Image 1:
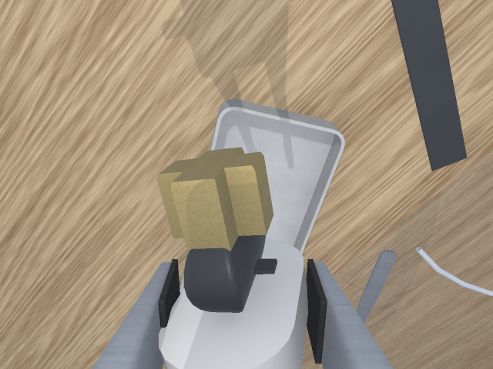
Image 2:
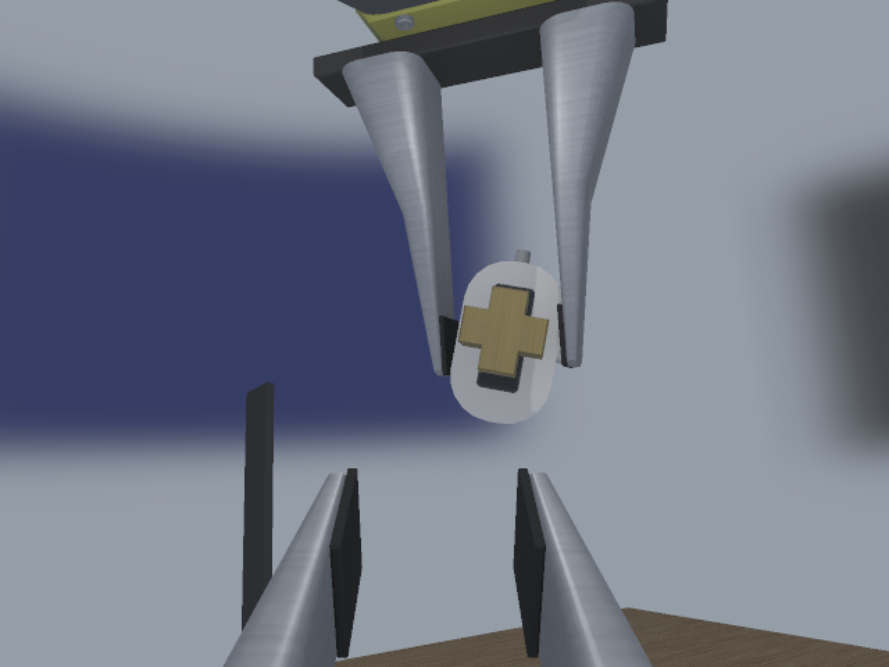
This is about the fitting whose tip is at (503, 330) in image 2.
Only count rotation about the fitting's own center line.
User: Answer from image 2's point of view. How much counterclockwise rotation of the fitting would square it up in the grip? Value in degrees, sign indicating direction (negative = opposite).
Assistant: 14

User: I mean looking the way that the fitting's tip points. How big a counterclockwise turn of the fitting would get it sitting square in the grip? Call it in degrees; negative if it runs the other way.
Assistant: -14
